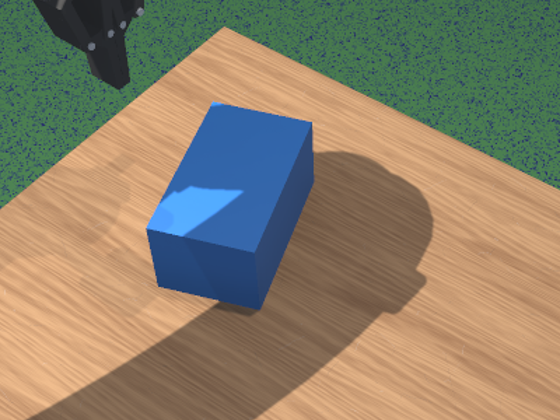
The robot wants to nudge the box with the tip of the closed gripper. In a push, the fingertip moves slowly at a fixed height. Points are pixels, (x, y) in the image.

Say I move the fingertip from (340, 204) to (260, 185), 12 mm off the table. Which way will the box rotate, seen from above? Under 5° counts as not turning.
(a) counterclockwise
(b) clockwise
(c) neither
a
